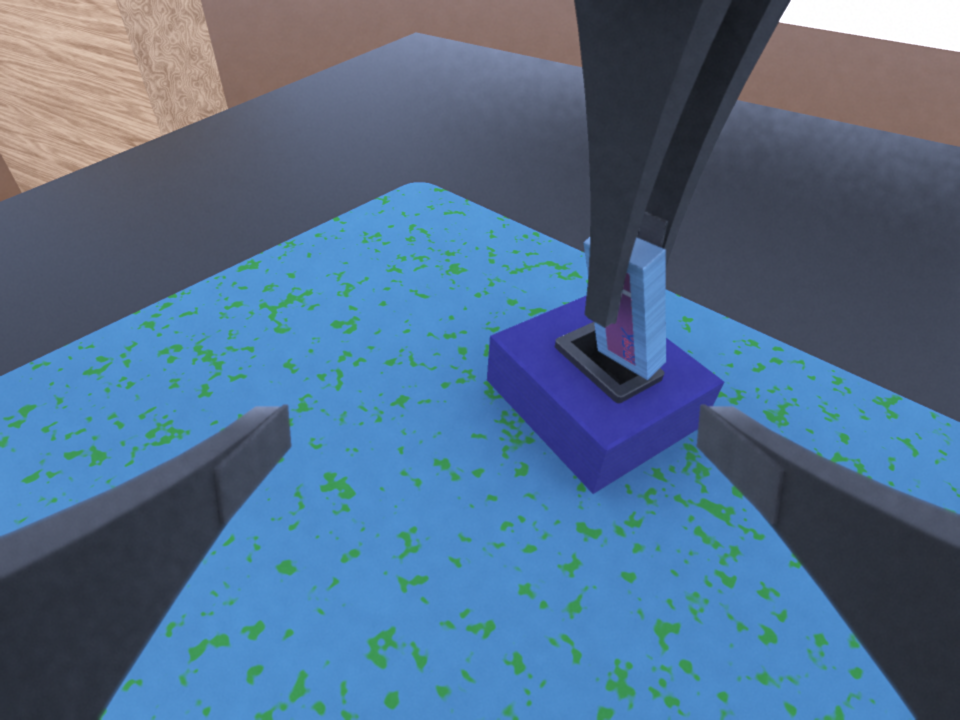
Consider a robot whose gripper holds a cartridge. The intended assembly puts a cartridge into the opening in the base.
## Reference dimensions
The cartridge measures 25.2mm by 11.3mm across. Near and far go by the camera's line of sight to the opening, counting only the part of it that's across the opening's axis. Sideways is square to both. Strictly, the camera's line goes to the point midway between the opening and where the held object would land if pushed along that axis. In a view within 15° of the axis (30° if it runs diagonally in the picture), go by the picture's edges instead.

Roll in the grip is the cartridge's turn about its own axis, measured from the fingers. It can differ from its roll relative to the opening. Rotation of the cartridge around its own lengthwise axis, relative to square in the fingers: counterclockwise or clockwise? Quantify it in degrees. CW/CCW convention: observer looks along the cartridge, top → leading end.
clockwise, 1°
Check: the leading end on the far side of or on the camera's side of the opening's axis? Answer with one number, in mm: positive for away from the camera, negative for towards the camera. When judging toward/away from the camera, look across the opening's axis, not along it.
-2.9
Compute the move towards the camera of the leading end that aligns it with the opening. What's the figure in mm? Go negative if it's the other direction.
-2.9
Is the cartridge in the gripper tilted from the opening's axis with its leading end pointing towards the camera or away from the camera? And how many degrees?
away, 12°
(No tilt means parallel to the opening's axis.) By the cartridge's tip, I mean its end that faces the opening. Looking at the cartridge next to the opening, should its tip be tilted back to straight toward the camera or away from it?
Its tip should be tilted back toward the camera.
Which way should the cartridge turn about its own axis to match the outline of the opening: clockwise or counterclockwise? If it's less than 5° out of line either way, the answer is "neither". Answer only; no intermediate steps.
clockwise
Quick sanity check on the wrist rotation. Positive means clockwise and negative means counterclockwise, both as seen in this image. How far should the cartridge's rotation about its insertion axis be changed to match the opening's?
7°
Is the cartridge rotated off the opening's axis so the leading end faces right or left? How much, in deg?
right, 13°
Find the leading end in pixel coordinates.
(631, 356)
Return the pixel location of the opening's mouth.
(608, 355)
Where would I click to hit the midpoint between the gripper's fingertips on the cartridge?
(621, 307)
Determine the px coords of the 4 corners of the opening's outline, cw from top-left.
(570, 341), (598, 328), (649, 369), (620, 385)
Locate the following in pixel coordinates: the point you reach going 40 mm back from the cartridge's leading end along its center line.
(626, 286)
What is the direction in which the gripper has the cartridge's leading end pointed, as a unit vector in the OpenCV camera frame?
[0.24, 0.63, 0.74]
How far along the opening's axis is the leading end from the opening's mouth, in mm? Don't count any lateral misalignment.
5.0 mm
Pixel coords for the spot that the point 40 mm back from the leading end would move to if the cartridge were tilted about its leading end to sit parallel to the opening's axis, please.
(655, 276)
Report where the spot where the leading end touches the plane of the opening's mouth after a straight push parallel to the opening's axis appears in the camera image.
(628, 365)
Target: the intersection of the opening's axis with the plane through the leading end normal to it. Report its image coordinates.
(611, 346)
